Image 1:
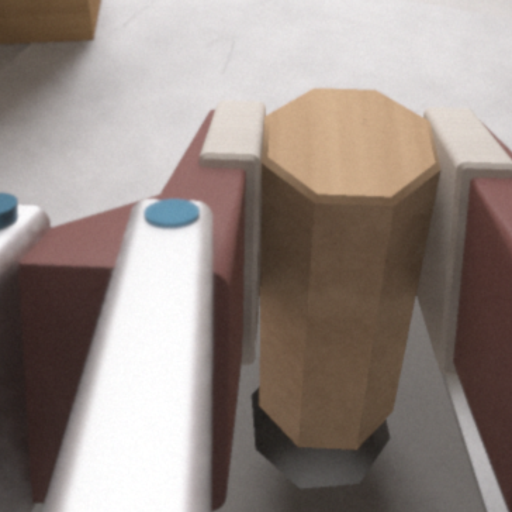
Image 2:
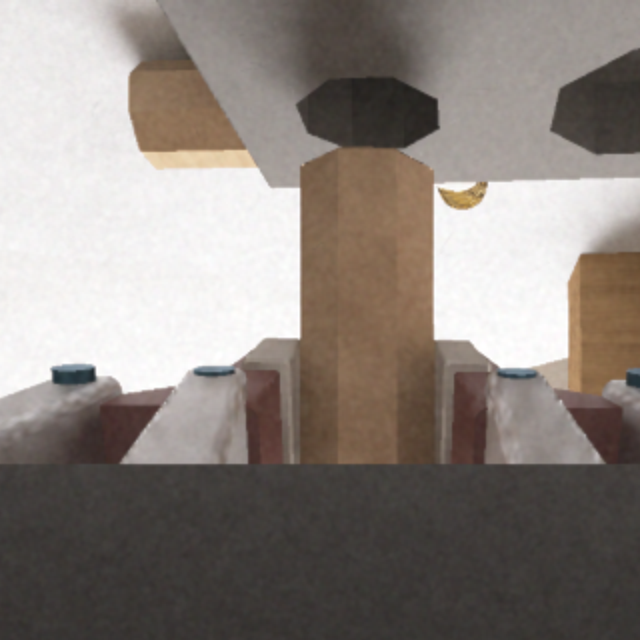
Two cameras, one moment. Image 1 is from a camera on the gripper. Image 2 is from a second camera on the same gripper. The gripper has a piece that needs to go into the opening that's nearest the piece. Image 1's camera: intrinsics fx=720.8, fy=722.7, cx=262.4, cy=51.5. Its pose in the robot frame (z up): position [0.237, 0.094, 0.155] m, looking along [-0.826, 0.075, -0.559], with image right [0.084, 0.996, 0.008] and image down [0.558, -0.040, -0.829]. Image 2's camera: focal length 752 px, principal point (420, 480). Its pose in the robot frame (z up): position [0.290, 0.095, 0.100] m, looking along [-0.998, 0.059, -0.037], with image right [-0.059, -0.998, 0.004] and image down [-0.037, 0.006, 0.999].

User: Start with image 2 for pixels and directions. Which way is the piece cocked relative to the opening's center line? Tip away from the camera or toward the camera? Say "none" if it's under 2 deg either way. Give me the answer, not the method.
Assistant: none
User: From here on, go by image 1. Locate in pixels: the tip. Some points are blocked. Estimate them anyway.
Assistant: (325, 385)
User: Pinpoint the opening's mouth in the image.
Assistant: (319, 416)
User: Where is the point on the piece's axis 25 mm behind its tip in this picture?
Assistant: (335, 283)
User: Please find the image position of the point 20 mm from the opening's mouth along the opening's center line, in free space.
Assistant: (325, 344)
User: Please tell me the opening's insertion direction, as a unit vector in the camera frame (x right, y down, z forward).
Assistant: [-0.01, 0.83, 0.56]
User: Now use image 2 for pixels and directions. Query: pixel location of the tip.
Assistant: (367, 176)
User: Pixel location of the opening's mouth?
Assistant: (369, 117)
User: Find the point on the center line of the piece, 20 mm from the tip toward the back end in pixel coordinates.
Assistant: (367, 298)
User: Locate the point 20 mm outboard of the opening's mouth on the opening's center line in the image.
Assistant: (370, 238)
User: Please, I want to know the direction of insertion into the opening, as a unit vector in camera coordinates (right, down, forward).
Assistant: [0.00, -1.00, 0.04]
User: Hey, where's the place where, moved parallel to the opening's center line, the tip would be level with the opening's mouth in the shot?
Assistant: (367, 115)
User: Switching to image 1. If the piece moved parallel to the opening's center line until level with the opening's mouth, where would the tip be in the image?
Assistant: (321, 418)
